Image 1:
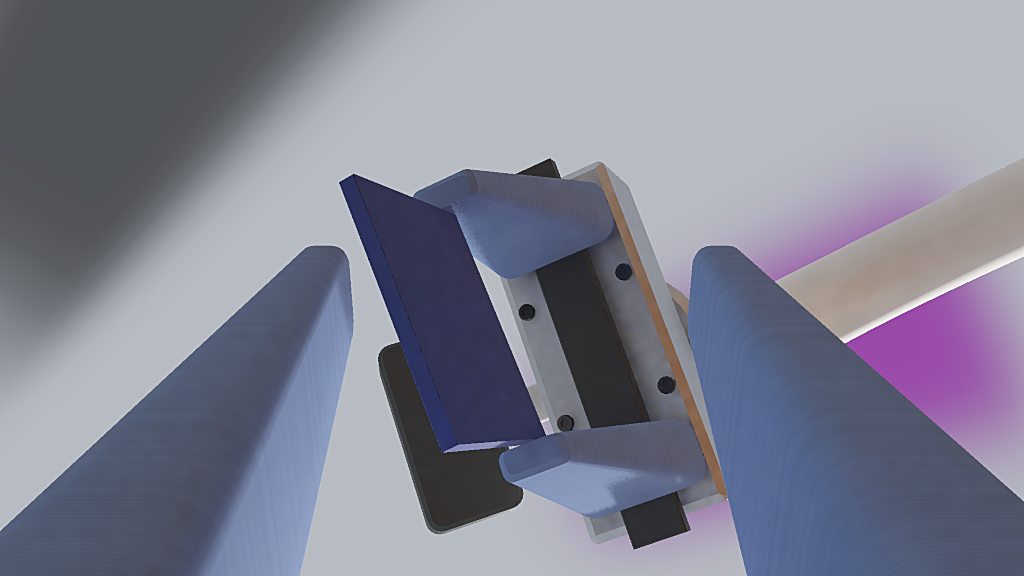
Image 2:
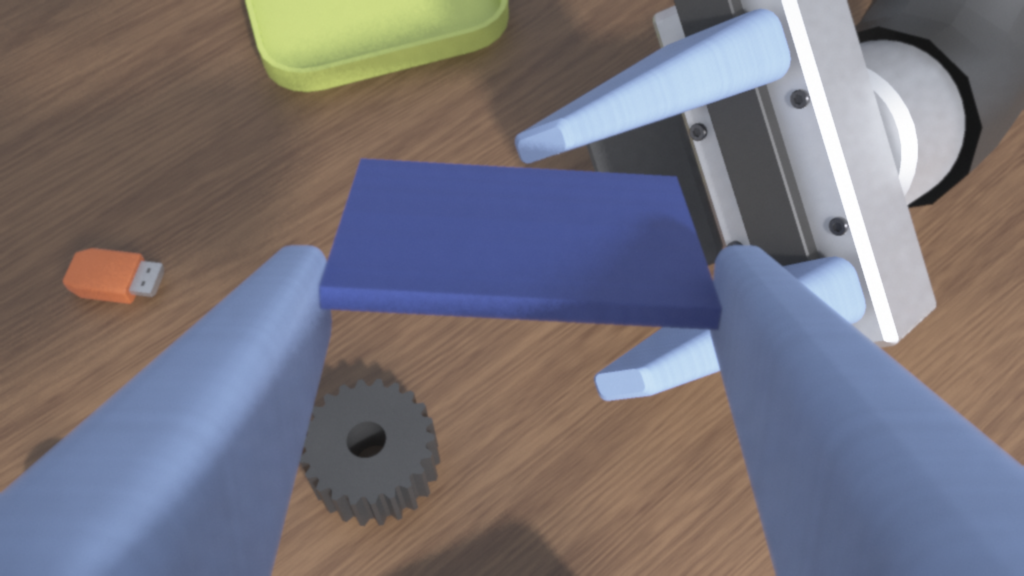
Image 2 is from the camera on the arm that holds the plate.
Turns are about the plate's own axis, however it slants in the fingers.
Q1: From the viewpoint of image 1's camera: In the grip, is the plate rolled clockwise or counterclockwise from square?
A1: Counterclockwise
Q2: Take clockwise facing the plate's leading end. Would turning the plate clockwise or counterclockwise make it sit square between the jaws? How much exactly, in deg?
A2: Clockwise, 3.6°
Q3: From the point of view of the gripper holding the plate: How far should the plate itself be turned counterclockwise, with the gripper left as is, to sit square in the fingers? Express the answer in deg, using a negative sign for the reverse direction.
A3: +3.6
